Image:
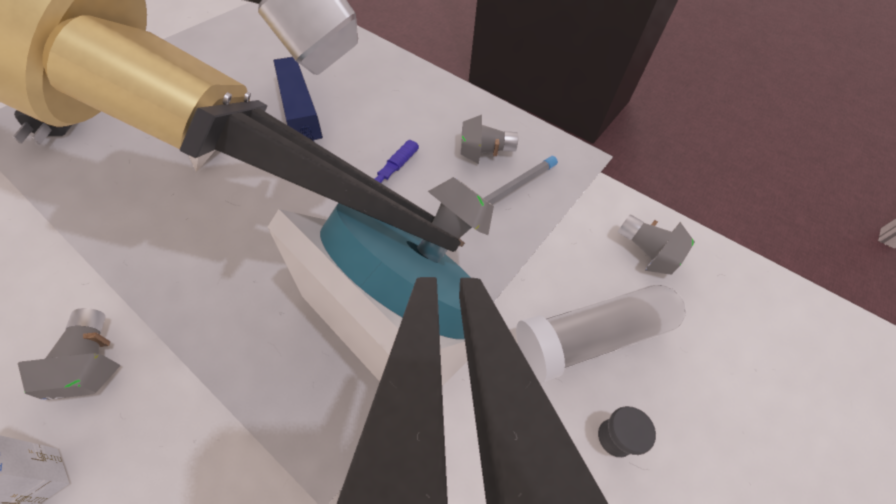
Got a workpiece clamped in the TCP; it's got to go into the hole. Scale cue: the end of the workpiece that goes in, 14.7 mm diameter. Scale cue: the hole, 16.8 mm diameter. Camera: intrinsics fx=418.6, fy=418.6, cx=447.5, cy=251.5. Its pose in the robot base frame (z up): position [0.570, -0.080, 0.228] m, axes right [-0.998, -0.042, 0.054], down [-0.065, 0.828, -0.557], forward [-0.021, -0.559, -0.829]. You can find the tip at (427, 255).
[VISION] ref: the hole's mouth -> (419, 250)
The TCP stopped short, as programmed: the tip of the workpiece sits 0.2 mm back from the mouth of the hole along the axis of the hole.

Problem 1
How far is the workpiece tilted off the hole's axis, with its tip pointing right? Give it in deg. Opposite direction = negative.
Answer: 0
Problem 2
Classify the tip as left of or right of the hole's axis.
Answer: right
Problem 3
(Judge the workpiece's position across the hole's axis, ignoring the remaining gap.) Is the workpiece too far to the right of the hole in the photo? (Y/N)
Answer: Y
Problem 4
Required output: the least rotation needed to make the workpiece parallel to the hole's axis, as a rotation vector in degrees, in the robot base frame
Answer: [0, 0, 0]
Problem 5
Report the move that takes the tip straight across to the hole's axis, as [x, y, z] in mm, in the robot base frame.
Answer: [4.7, -0.9, 3.2]
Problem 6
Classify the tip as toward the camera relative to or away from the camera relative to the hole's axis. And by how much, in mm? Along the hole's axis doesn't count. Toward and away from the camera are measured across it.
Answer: Can't tell exactly from this view: probably between 4.0 mm toward and 7.0 mm away. I'd look again from closer, or from another side.
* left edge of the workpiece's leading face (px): (417, 247)
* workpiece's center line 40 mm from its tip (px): (470, 195)
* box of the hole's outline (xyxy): [406, 240, 431, 259]
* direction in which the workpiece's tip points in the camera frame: [-0.58, 0.79, 0.18]
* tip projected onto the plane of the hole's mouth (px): (427, 255)
